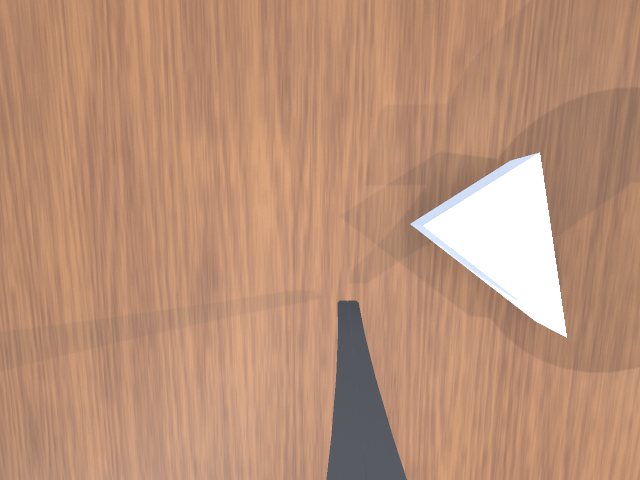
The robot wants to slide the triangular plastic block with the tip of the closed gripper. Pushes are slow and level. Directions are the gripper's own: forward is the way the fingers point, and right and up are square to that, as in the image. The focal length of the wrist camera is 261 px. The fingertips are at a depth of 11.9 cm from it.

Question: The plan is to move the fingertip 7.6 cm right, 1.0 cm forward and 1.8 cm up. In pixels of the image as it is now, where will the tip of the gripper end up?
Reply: [519, 258]

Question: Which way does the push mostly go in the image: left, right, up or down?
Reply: right

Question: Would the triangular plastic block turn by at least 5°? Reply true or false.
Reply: true
